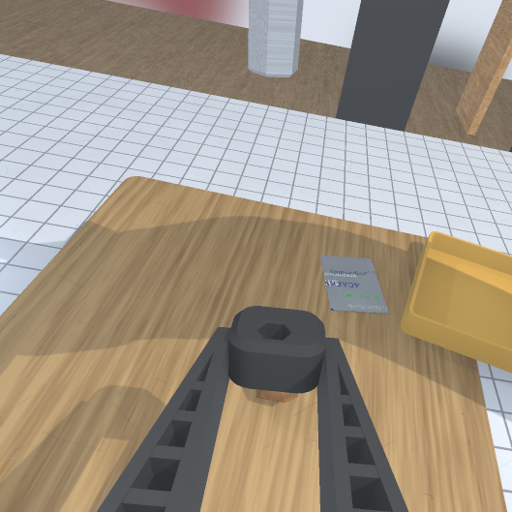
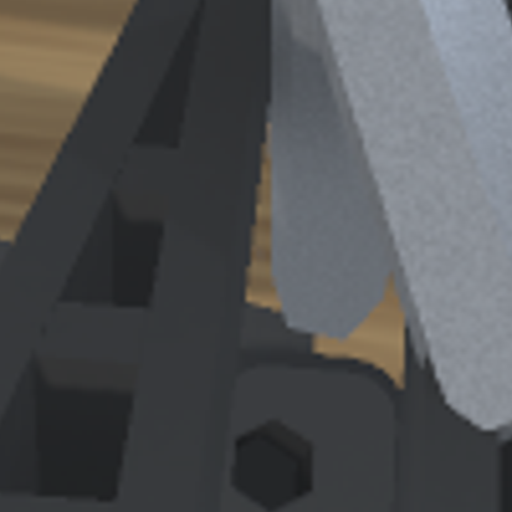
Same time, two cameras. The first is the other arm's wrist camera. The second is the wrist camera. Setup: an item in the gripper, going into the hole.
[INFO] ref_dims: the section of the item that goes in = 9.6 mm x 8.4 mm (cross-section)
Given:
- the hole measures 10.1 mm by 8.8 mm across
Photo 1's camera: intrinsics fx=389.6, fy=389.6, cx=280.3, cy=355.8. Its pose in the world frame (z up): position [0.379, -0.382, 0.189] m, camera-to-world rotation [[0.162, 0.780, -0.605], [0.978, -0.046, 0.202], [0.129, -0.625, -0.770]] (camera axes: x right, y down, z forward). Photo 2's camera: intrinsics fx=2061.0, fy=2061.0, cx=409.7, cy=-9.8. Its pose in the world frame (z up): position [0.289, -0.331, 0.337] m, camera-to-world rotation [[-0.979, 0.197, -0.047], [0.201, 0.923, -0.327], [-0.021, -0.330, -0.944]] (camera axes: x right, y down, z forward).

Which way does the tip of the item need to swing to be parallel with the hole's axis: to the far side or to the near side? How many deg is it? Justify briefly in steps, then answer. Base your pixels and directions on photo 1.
If it were straight, the item would be seen about 89° from end-on
It's seen about 80° from end-on
Its tail end leans 89 - 80 = 9° to the near side, so its tip points to the far side
Answer: near side, 9°
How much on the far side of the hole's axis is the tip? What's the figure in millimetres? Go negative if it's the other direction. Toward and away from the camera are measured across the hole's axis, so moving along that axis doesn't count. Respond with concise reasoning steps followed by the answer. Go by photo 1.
Photo 1: tip at x=273, y=72, hole at x=274, y=330
Photo 2: tip at x=327, y=287, hole at x=274, y=464
Let g be the gap along the axis, d the offset away from photo 1's camera, and s the offset to the right in photo 1
s ≈ -4.7 mm
In photo 1 it looks 48.4 mm out along the axis: 0.84 g + 0.54 d + 0.01 s = 48.4
In photo 2 it looks -7.5 mm across the axis (down is positive): 0.71 d + 0.71 s = -7.5
Solving: g = 61.4 mm, d = -5.9 mm
Answer: -5.9
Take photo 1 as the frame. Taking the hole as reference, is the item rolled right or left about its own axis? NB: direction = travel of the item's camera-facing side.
right
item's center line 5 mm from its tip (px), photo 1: x=274, y=38
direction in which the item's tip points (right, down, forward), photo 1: [-0.07, 0.69, 0.72]
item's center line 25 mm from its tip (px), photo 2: x=334, y=201
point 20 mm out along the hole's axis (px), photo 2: x=306, y=432
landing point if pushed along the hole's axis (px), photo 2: x=222, y=419
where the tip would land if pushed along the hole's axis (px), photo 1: x=257, y=340
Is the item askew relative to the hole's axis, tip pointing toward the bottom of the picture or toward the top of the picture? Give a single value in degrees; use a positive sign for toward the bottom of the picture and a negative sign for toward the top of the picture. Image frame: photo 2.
0
